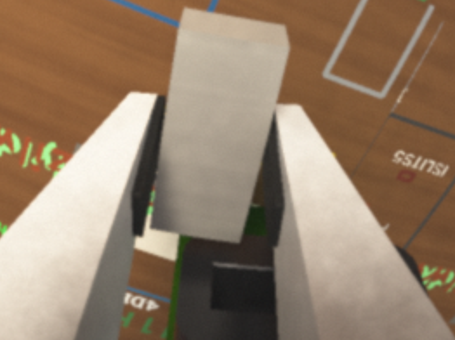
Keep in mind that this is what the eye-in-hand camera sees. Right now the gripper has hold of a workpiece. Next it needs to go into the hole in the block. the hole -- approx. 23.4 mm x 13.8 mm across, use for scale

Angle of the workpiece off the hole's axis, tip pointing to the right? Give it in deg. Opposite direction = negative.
-3
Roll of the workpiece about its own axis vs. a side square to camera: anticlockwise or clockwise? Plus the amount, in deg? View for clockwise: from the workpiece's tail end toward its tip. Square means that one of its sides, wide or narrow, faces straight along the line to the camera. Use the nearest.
Anticlockwise, 4°
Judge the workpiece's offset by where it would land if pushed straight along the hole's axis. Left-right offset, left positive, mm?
18 mm
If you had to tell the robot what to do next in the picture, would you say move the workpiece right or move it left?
I'd say move it right.
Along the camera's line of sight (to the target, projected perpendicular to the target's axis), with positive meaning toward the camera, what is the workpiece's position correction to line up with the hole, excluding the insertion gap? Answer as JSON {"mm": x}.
{"mm": 11}
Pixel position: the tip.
[195, 220]
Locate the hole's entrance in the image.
[264, 289]
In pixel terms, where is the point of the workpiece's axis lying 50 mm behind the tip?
[234, 28]
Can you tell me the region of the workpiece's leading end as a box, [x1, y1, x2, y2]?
[149, 198, 239, 242]
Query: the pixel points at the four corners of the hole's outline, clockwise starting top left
[214, 264], [311, 271], [317, 314], [212, 307]
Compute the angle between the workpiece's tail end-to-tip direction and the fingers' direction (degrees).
90°
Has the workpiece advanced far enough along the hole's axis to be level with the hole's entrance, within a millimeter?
No
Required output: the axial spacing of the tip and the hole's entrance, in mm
8 mm
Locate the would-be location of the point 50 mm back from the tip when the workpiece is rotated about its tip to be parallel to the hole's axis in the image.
[220, 26]
